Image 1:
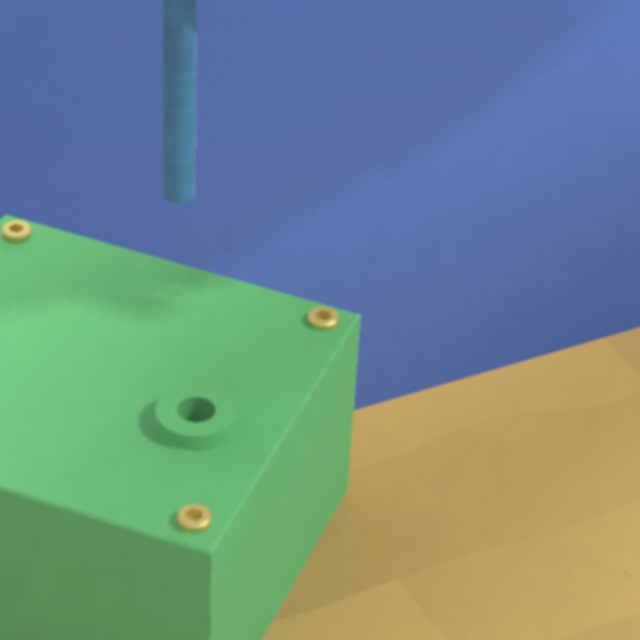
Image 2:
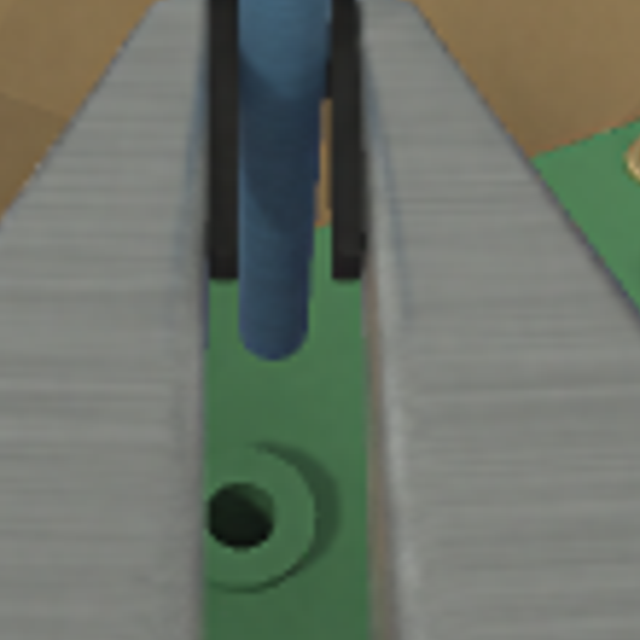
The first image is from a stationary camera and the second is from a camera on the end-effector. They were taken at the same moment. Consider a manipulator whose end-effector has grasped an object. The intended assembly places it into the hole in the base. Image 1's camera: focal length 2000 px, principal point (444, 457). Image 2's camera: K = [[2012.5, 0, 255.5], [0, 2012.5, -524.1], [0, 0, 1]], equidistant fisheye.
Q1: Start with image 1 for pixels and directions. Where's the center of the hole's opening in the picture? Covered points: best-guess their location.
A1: (196, 409)

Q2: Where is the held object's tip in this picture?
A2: (179, 194)

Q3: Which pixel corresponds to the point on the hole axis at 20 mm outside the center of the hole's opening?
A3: (196, 318)

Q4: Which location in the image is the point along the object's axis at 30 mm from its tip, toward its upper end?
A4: (179, 27)

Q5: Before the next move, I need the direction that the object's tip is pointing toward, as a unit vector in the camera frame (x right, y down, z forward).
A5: [-0.09, 0.74, 0.67]

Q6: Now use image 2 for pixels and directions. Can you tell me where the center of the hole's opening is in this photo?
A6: (240, 515)

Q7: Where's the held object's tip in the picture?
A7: (273, 329)

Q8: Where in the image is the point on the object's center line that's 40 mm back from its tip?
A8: (282, 77)

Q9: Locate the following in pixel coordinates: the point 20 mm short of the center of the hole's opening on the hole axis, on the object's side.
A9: (241, 451)

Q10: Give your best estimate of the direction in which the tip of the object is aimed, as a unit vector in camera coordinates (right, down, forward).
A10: [-0.01, 0.72, 0.70]

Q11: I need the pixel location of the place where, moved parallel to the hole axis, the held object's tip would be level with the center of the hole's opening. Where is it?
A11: (265, 499)

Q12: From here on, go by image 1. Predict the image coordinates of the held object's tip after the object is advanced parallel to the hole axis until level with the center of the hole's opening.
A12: (179, 408)

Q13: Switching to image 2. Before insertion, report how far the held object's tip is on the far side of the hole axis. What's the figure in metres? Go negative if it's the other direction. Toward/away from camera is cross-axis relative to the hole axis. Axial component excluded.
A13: +0.0018

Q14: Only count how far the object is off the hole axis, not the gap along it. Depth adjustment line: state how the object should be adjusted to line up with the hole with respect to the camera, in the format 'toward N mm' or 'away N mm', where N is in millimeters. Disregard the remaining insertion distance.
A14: toward 1.8 mm

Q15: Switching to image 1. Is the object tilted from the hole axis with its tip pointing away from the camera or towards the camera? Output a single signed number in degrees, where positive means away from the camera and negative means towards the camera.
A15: 0
